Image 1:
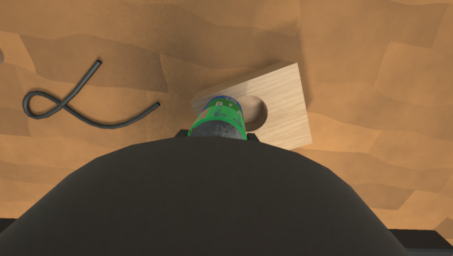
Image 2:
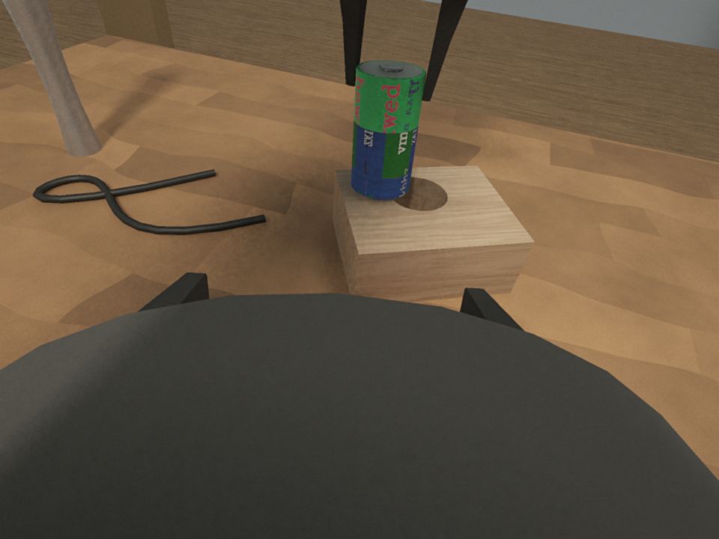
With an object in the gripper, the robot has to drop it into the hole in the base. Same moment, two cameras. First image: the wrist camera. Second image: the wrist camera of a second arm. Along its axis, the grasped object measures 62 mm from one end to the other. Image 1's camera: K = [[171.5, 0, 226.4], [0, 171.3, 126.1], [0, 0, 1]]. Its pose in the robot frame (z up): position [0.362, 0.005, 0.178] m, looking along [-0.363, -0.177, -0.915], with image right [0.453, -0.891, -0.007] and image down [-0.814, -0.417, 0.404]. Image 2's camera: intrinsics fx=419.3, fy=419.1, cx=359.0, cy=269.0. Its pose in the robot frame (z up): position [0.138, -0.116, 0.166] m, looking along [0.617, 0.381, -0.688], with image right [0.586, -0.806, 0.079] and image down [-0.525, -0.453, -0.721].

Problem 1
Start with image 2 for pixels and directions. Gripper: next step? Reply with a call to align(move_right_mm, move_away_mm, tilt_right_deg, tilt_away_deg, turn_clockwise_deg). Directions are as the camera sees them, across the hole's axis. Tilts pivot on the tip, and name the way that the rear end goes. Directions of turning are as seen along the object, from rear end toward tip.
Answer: align(21.6, -0.4, 2, -4, 0)
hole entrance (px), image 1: (248, 114)
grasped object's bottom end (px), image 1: (223, 114)
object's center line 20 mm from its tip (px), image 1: (221, 121)
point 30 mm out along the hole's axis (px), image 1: (252, 128)
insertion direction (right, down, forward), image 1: [0.01, -0.40, 0.91]
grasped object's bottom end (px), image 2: (380, 185)
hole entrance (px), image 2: (417, 193)
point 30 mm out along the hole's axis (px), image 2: (428, 143)
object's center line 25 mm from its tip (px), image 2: (384, 142)
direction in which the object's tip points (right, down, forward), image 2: [-0.05, 0.77, 0.64]
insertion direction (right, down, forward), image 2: [-0.08, 0.72, 0.69]
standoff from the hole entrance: 1 mm
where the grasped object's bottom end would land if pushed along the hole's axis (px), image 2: (379, 186)
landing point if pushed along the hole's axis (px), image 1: (223, 113)
